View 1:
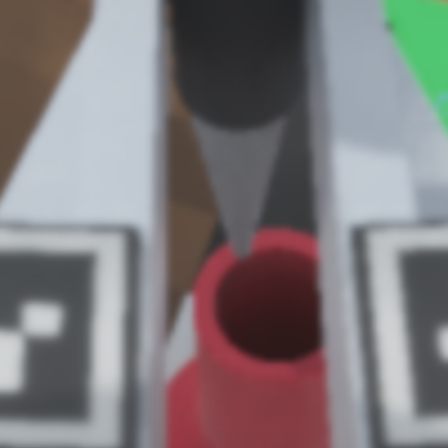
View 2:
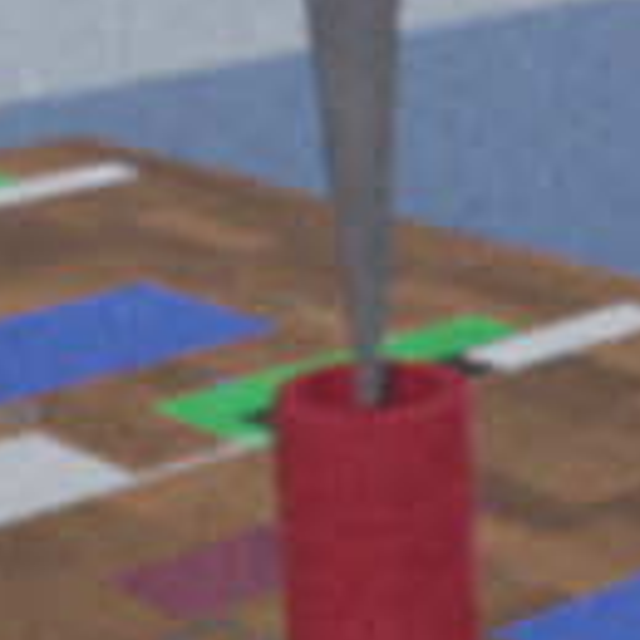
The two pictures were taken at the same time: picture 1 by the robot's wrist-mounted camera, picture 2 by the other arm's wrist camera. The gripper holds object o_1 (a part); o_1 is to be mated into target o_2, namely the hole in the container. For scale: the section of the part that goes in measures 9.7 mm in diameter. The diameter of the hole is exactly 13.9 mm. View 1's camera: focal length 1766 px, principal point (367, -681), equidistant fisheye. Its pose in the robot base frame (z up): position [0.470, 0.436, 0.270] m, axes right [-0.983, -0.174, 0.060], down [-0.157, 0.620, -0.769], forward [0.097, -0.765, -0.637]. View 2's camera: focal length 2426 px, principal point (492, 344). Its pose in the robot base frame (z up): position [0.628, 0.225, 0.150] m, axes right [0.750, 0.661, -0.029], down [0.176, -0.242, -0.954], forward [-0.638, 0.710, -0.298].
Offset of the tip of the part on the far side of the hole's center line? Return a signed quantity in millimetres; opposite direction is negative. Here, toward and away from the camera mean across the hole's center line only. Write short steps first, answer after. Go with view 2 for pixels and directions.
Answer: View 2: tip at (368, 402), hole at (369, 386)
View 1: tip at (241, 250), hole at (277, 304)
Let g be the gap along the axis, d the offset away from view 2's camera, and s the offset to the right in view 2
s ≈ -0.1 mm
In view 2 it looks -1.4 mm out along the axis: 0.95 g + 0.31 d = -1.4
In view 1 it looks 5.9 mm out along the axis: 0.31 g - 0.76 d - 0.57 s = 5.9
Solving: g = 0.9 mm, d = -7.3 mm
So: -7.3
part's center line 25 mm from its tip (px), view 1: (239, 164)
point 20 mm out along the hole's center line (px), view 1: (280, 243)
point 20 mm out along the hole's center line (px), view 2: (359, 172)
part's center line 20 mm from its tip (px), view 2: (359, 181)
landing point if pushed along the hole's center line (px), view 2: (368, 412)
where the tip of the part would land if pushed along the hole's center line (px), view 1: (241, 253)
